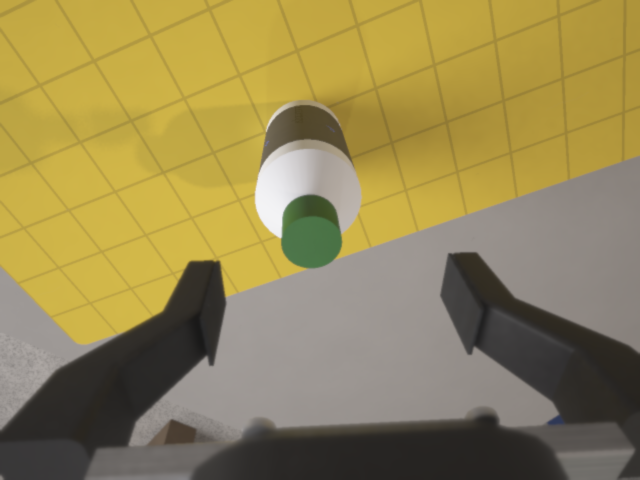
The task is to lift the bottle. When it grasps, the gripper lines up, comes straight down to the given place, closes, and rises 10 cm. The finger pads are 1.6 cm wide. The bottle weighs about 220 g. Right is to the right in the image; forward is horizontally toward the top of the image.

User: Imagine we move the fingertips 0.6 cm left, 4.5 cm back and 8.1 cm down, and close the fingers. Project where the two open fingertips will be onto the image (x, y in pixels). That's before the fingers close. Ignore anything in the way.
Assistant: (244, 256) and (371, 252)

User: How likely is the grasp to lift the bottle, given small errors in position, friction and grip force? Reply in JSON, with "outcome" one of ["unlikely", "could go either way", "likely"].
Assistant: {"outcome": "unlikely"}

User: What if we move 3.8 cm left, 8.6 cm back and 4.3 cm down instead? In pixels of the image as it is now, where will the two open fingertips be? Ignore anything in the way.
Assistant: (178, 371) and (314, 365)

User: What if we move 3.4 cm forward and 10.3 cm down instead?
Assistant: (245, 88) and (387, 86)
